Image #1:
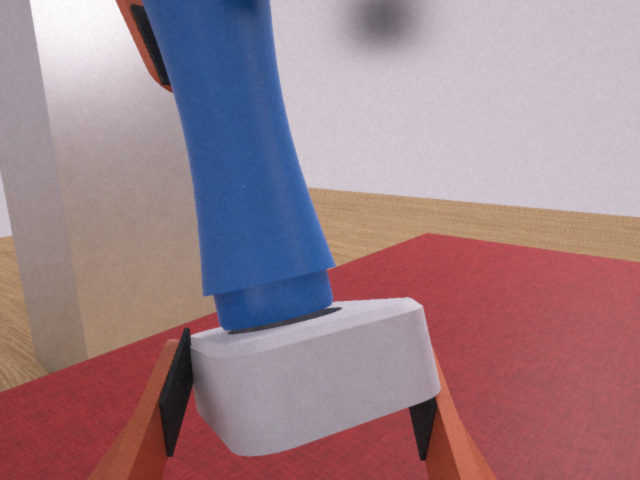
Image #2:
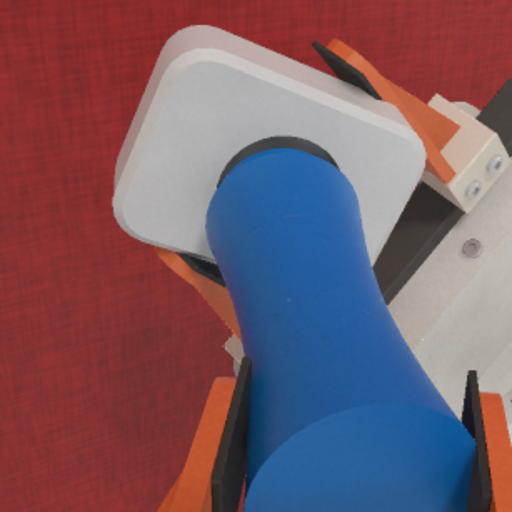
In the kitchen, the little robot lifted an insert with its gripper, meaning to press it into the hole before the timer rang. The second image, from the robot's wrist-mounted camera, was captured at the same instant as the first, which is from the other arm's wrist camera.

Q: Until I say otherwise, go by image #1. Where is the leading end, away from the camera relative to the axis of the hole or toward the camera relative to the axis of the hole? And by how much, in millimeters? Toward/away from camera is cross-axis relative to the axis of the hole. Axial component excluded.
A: 0 mm
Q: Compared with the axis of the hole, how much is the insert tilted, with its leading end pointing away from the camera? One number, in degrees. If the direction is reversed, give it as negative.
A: 1
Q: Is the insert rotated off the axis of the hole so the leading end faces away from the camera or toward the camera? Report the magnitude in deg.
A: 1 degree away
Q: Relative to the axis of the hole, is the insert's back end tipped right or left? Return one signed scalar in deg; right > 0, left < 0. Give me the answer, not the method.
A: -1
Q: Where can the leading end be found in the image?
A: [278, 316]
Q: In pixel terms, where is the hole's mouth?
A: [285, 320]
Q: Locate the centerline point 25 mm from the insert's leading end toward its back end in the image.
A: [250, 190]
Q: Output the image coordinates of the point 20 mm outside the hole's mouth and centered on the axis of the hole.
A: [264, 219]
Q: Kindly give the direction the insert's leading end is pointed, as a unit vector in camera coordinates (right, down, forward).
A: [0.22, 0.97, -0.03]
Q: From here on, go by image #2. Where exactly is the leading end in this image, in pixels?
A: [278, 204]
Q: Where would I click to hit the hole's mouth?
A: [281, 195]
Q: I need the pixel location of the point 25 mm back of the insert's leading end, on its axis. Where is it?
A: [301, 280]
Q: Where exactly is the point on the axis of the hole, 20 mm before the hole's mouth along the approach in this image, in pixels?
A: [298, 250]
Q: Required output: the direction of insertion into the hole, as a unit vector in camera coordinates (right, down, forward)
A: [-0.25, -0.45, 0.86]
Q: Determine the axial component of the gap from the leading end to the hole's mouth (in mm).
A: 1
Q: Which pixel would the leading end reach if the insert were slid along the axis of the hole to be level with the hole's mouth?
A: [278, 201]
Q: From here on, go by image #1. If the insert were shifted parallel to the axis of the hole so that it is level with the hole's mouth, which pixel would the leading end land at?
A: [279, 321]
